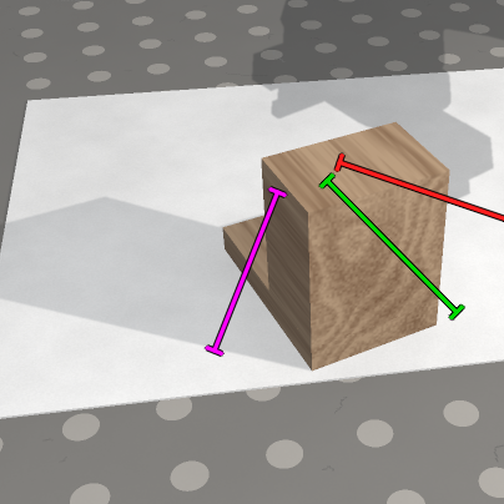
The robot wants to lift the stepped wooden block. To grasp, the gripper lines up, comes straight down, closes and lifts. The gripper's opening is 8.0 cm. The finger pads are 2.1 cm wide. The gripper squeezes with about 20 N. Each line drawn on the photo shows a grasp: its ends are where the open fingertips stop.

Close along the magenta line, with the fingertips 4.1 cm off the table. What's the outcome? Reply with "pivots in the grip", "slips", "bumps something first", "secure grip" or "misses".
slips
